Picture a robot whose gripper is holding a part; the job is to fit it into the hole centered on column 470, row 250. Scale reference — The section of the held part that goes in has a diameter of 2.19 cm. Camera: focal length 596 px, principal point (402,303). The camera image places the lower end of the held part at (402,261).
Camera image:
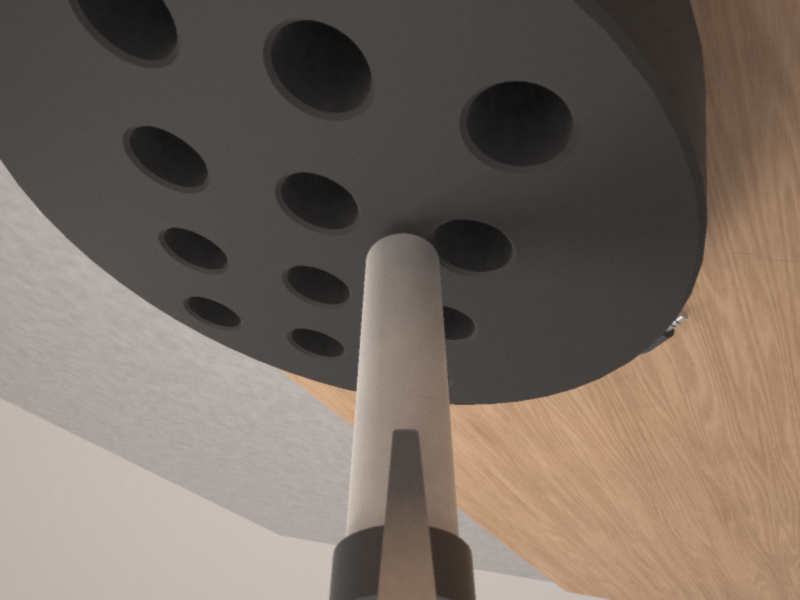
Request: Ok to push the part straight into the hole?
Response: Not yet. Tilt the part's back end 12° left and 18° farther from the camera, pivoting on its tip. Shift the part 19 mm right and 6 mm closer to the camera. Then slide it straight in.

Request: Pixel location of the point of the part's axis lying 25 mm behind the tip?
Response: (402,318)

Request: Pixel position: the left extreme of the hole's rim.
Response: (431,239)

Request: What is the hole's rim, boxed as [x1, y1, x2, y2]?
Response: [430, 222, 511, 275]

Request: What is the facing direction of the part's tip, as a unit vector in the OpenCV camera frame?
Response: [0.00, -0.67, 0.74]

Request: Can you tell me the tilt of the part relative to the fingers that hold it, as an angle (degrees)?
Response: 0

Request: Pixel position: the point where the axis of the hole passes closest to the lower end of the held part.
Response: (466,268)

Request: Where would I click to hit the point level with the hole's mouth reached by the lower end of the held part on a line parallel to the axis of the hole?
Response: (408,244)
